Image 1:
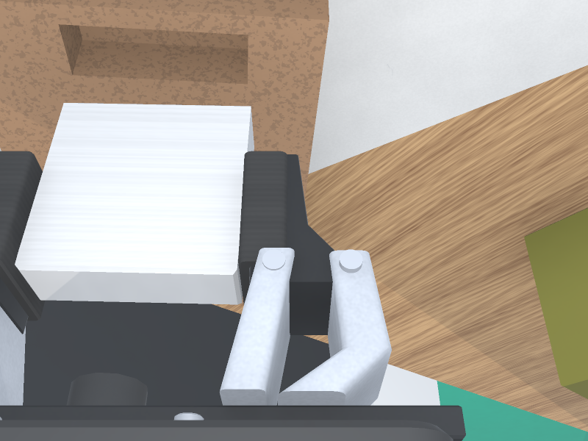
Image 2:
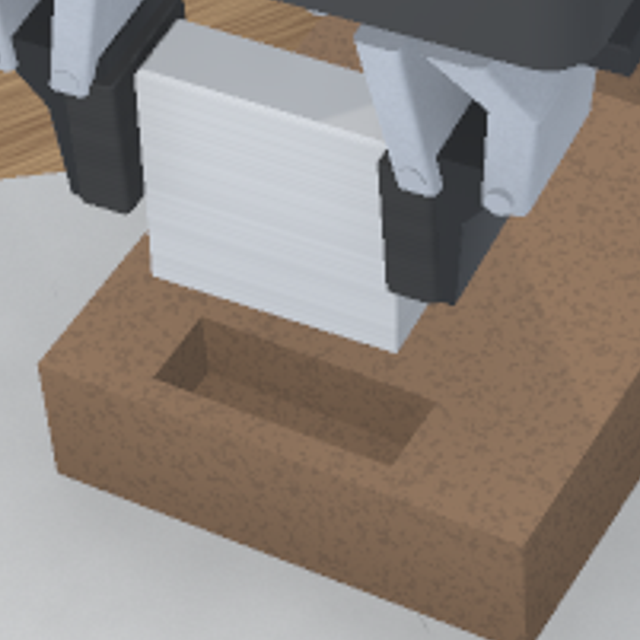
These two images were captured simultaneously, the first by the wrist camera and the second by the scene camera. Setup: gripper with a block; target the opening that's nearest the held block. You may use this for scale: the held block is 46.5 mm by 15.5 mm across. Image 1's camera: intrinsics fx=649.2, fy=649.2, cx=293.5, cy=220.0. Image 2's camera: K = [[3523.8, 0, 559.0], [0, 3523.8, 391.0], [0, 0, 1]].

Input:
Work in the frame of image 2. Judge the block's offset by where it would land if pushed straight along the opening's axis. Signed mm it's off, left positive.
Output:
-2 mm
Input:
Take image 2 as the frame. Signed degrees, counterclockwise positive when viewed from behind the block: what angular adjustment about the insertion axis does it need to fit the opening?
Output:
-4
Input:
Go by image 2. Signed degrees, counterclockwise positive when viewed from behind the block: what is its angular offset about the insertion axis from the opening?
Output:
+4
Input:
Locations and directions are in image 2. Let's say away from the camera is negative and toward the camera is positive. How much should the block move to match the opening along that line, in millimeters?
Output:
+7 mm
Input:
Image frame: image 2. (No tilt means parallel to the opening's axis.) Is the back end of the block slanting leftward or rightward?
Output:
It slants rightward.
